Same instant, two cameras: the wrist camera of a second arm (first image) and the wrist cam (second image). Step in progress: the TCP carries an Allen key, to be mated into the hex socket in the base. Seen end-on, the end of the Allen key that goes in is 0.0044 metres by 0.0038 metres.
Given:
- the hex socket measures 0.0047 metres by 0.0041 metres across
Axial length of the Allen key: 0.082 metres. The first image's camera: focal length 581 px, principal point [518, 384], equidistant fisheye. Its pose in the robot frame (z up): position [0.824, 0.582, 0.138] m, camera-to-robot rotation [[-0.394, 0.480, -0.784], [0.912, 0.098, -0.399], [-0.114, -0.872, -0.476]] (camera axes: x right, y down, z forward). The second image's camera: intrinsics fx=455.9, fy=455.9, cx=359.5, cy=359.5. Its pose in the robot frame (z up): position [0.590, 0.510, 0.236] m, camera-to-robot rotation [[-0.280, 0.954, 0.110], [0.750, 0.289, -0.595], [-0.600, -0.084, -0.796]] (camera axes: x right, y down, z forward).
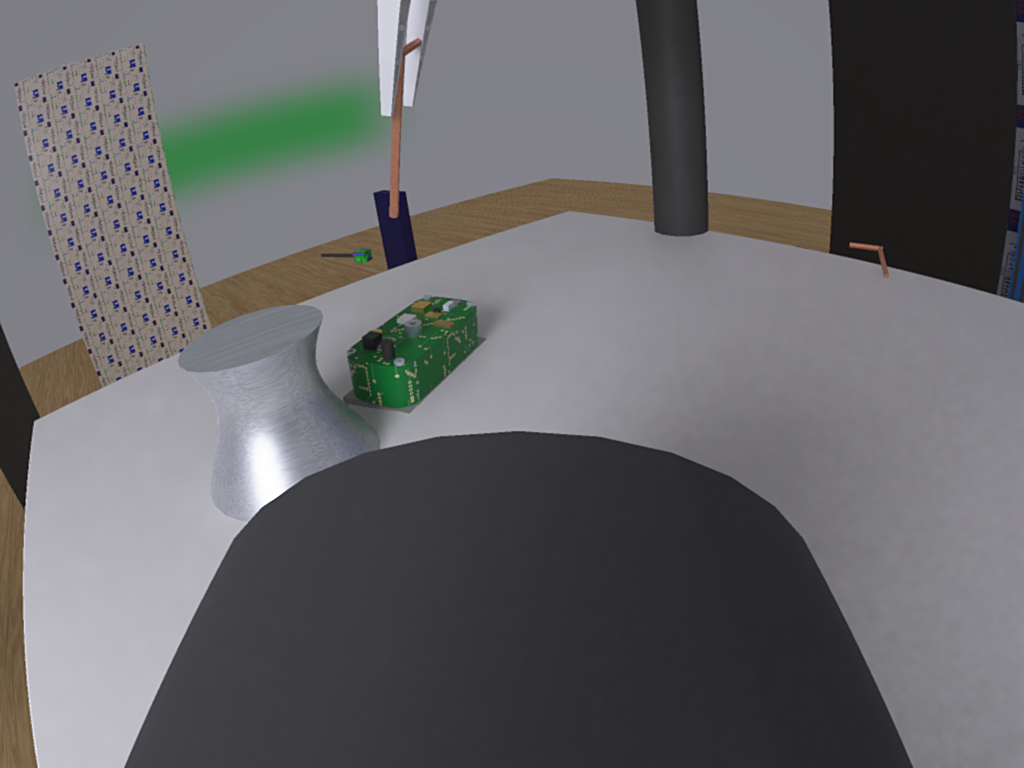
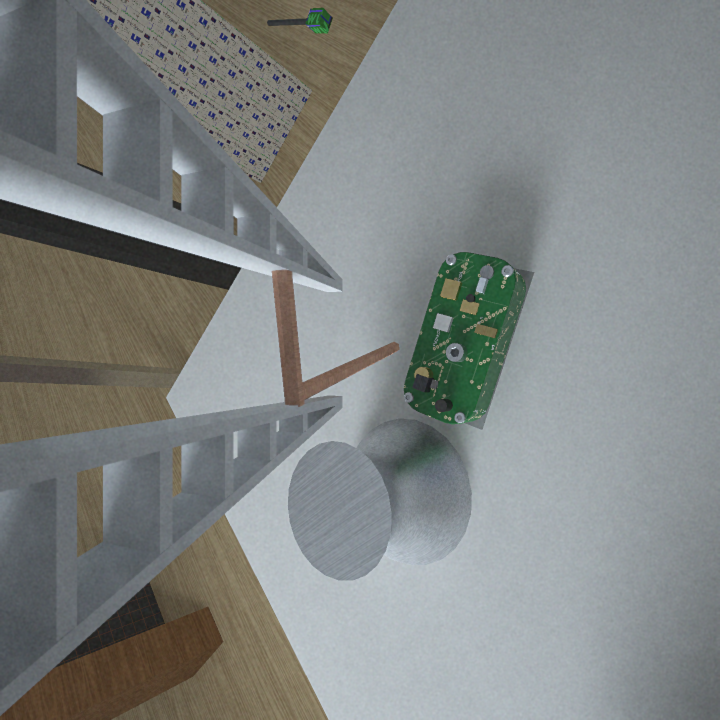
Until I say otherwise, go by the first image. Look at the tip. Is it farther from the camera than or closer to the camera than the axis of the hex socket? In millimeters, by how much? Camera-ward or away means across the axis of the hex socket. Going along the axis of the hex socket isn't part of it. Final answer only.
Closer, 0.8 mm
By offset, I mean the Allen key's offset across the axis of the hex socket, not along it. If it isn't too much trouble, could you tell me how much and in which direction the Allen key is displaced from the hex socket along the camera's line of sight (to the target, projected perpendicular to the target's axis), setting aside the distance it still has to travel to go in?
0.8 mm toward the camera
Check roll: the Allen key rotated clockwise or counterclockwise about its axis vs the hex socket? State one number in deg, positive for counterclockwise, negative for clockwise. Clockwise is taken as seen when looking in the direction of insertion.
18
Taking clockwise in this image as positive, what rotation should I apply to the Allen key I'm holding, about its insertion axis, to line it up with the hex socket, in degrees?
+18°
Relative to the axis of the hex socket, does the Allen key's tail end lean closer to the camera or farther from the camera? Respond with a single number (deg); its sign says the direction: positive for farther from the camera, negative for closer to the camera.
-15
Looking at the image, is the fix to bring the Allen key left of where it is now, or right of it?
The fix is to bring it right.
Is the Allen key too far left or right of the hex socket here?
left
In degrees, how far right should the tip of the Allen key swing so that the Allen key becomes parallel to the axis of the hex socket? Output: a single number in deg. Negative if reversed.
6
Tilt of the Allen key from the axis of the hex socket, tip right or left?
Left
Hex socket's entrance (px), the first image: [412, 323]
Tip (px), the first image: [394, 216]
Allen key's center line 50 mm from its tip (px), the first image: [396, 118]
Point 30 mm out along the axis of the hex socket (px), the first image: [406, 268]
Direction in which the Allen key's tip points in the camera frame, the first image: [-0.13, 0.71, 0.70]
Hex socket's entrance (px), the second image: [454, 352]
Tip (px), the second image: [394, 346]
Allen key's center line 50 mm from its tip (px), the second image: [344, 371]
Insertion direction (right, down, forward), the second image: [0.52, 0.06, 0.85]
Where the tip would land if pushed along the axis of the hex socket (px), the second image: [448, 356]
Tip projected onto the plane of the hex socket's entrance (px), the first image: [406, 324]
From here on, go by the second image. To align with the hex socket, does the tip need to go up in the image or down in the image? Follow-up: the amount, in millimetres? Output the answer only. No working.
Up, 2.5 mm
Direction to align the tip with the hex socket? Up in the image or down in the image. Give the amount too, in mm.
Up, 2.5 mm
